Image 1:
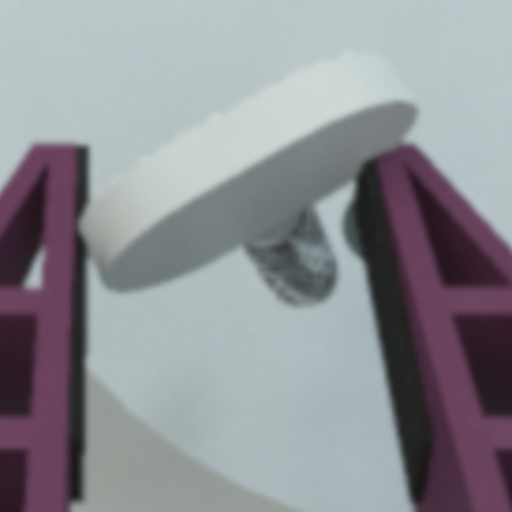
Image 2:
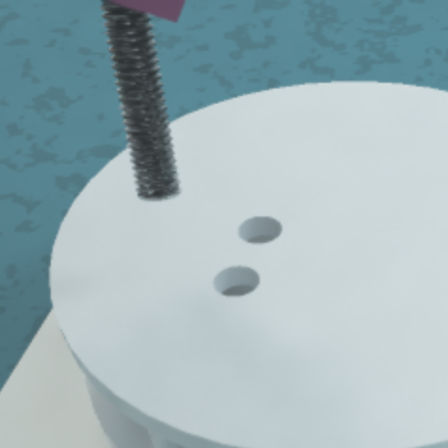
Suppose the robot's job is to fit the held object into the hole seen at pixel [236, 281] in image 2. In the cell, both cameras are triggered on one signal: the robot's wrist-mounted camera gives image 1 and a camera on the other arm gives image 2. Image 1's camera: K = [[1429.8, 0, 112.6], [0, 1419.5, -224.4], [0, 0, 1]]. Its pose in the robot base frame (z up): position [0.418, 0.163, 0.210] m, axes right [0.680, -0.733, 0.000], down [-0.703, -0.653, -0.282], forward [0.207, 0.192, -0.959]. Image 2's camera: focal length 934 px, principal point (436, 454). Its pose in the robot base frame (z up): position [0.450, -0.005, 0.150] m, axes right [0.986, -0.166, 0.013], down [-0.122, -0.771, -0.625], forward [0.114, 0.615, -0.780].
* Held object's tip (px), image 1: (302, 271)
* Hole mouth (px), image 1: (379, 226)
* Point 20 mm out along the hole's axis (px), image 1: (412, 231)
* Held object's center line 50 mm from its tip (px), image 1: (237, 151)
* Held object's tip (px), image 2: (159, 194)
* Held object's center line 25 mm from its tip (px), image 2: (132, 44)
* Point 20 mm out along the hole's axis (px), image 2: (219, 192)
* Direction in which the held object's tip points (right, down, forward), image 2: [0.02, 0.84, 0.55]
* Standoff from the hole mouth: 17 mm
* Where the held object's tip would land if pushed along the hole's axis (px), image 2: (178, 267)
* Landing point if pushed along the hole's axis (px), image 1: (284, 263)
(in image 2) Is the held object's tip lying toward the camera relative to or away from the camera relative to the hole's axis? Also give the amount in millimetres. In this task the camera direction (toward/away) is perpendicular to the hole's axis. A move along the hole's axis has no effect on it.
Away, 7 mm
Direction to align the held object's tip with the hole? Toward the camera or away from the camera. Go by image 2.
Toward
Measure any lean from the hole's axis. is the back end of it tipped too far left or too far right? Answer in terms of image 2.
right
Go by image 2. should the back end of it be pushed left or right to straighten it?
left
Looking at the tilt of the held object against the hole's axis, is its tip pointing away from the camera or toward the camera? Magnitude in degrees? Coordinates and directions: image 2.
Toward, 17.7°
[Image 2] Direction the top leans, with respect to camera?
Away from the camera.
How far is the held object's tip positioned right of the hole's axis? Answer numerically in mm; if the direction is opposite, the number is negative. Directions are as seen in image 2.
-10
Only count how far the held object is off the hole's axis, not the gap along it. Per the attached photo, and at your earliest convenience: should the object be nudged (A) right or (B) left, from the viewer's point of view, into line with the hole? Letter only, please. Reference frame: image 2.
A
